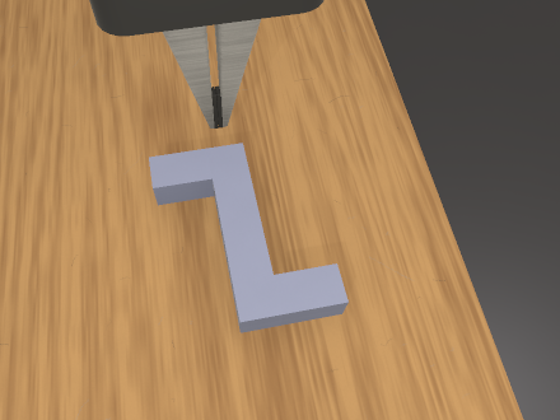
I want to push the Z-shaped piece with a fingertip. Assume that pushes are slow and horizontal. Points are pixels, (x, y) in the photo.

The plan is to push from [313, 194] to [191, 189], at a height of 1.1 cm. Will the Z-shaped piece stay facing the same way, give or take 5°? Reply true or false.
false

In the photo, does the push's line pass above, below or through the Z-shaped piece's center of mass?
Above it

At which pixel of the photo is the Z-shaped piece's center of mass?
[241, 232]
